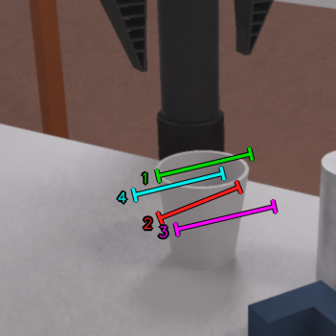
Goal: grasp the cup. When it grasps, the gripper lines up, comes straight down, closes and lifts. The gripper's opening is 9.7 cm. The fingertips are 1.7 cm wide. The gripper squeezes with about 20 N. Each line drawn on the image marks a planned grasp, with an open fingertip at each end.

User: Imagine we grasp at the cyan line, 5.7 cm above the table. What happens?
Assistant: A finger catches its edge, and pushes it aside.
